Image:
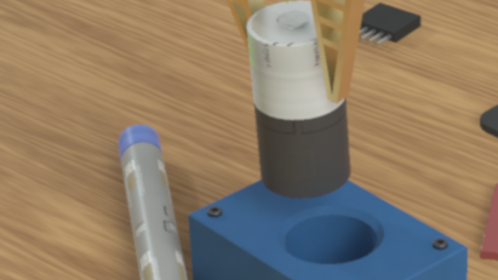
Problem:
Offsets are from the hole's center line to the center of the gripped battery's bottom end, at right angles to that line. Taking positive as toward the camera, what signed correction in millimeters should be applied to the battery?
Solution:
+13.5 mm
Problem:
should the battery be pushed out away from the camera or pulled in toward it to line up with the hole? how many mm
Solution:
pulled in toward the camera, 13.5 mm
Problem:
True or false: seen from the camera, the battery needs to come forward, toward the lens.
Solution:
True
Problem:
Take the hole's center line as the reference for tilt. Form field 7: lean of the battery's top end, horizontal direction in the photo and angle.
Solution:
Left, 2°
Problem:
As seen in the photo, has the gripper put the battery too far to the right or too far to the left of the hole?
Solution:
It has put it too far to the left.
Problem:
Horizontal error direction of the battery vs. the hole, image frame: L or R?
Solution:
L
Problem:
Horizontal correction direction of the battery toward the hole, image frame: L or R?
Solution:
R
